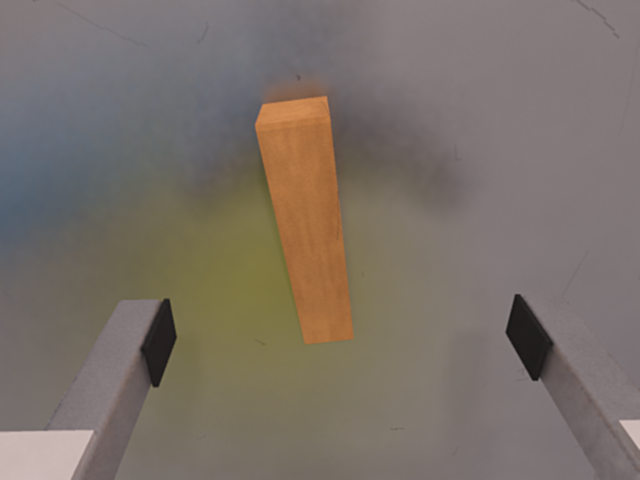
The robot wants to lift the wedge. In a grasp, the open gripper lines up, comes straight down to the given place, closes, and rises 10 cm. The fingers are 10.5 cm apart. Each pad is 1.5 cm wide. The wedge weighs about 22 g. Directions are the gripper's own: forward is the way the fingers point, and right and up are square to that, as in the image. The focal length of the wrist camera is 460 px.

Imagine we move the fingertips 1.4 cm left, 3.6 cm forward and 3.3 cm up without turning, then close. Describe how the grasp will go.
It's held firmly, and lifts cleanly.
